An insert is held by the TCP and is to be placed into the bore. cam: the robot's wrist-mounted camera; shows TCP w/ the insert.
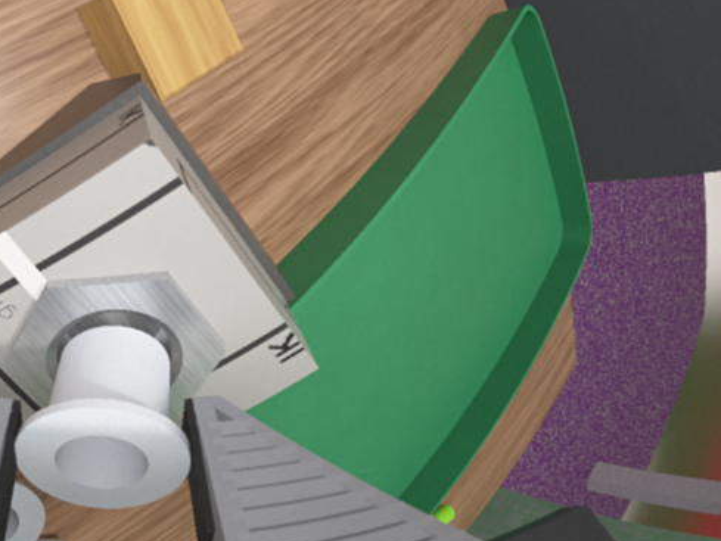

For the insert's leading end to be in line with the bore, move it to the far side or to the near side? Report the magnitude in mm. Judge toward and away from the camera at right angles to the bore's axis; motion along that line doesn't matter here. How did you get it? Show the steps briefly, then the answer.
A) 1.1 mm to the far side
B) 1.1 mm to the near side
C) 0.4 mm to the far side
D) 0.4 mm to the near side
Leading end at (115, 366), bore at (114, 362)
Gap along the axis ≈ 2.5 mm
Pushed straight in, it lands at (114, 358)
Its miss has a component of 4.3 px to the near side
Scale that way ≈ 3.81 px/mm
Offset = 4.3 / 3.81 = 1.1 mm
=> A
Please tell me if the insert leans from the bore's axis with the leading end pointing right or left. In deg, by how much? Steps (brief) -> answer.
Leading end at (115, 366)
20 mm back along its center line: (104, 443)
If it were straight, that would be at (116, 440)
The difference has a component of 12.5 px left
At about 6.24 px/mm, that's 12.5 / 6.24 = 2.0 mm
Its back end leans asin(2.0 / 20) = 6° that way, so its leading end points right
=> 6° right
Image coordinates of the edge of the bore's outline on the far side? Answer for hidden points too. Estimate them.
(115, 402)
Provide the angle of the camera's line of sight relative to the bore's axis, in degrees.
40
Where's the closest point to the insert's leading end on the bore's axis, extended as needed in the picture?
(114, 370)
